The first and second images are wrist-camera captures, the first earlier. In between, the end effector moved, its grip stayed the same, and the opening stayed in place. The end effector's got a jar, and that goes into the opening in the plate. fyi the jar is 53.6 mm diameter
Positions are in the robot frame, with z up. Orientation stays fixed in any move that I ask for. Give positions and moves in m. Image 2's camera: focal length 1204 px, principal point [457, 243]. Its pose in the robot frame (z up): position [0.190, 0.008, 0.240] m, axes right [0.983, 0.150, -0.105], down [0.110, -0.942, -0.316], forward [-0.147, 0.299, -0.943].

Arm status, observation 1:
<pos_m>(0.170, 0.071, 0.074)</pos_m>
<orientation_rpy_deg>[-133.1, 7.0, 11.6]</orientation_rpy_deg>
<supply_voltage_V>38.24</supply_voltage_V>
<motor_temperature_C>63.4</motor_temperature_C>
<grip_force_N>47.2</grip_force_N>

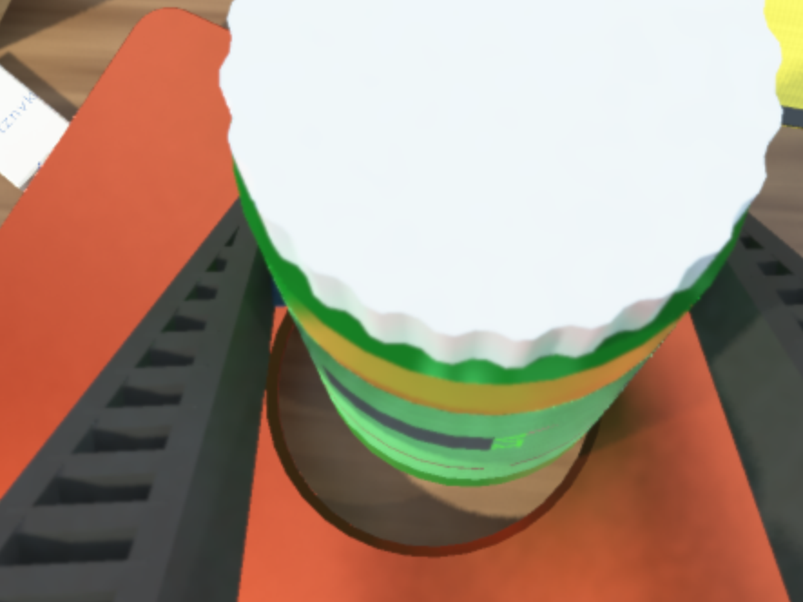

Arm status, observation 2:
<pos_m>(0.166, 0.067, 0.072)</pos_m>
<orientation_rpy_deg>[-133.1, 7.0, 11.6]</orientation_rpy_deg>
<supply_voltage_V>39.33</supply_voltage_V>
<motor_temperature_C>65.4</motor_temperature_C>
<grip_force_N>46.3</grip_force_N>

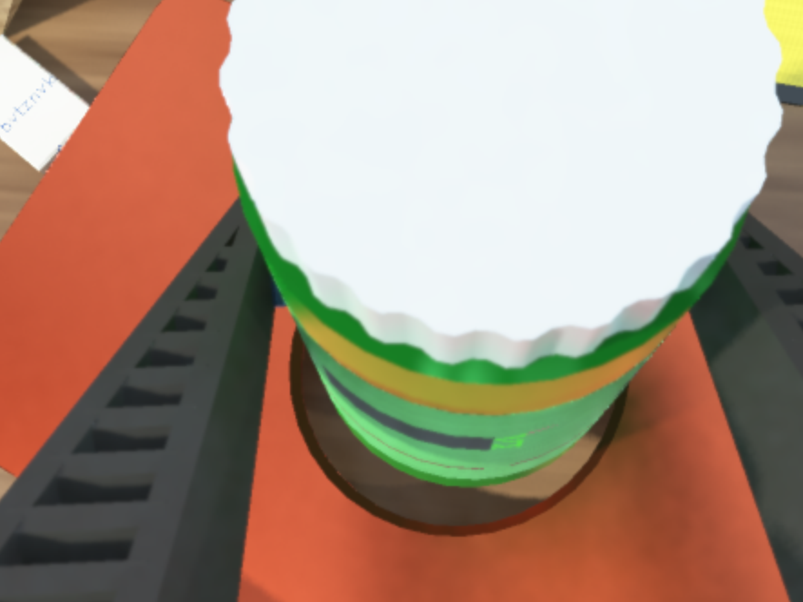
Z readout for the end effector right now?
0.072

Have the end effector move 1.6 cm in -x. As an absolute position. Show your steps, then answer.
Now at (0.166, 0.067, 0.072)
Move by (-0.016, 0.000, 0.000)
x: 0.166 - 0.016 = 0.150
y: 0.067 + 0.000 = 0.067
z: 0.072 + 0.000 = 0.072
Final answer: (0.150, 0.067, 0.072)

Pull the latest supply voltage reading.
39.33 V

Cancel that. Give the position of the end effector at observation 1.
(0.170, 0.071, 0.074)

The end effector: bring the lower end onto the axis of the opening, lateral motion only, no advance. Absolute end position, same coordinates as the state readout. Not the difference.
(0.163, 0.065, 0.072)
